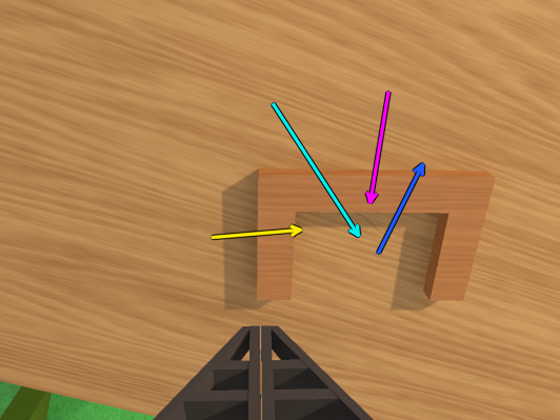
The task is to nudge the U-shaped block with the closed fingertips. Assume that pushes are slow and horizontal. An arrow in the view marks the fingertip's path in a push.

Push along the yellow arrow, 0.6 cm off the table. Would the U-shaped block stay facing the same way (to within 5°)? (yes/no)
yes
